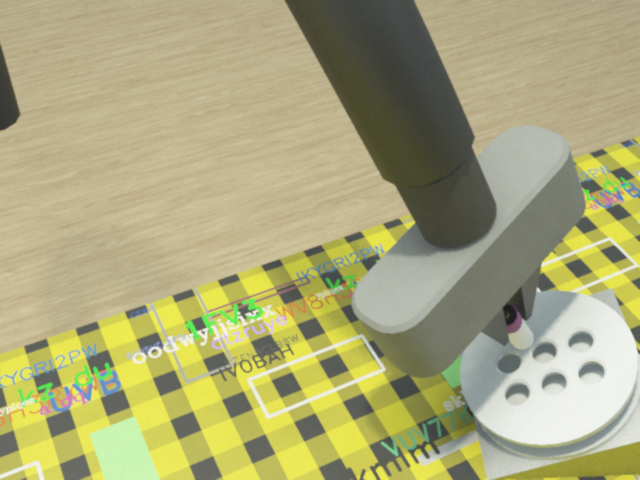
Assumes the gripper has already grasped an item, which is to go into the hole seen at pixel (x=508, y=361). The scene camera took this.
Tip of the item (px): (522, 338)
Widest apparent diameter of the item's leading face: 23 px
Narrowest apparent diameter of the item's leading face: 21 px
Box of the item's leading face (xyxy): [511, 328, 533, 349]
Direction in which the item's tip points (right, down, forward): [0.41, 0.39, 0.83]
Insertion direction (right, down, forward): [0.42, 0.61, 0.67]
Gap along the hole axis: 3 mm
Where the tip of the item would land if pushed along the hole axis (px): (523, 341)
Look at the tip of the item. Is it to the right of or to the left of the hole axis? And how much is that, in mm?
14 mm right
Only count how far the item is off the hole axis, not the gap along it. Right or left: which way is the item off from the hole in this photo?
It's off to the right.
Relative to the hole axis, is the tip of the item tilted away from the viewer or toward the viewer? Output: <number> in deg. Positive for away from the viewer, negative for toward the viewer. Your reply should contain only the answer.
+15.5
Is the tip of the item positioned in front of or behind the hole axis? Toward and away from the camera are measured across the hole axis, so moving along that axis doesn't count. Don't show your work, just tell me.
Behind
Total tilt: 16.0°
